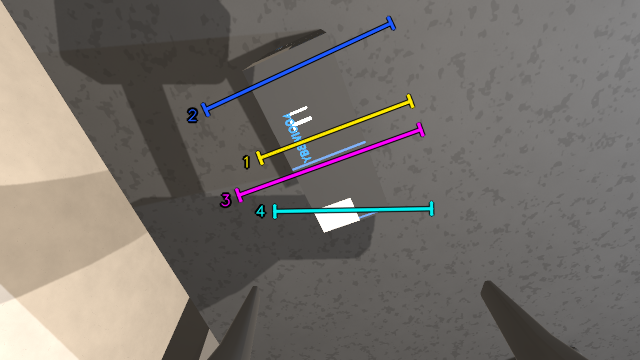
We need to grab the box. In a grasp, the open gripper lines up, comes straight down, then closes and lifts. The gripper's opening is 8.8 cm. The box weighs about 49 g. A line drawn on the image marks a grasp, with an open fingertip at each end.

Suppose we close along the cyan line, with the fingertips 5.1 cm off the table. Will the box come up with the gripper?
No.
